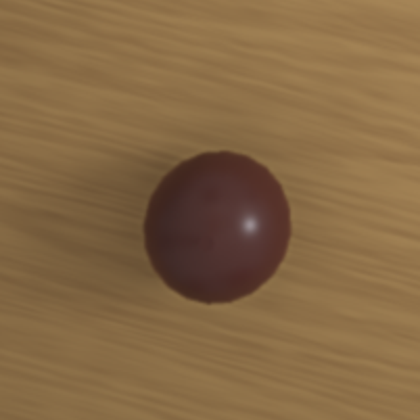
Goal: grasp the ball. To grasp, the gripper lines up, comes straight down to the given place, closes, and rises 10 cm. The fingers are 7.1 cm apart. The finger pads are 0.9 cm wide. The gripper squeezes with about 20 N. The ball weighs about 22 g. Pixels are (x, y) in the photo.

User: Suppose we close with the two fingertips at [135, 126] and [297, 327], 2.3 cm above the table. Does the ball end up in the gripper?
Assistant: Yes.
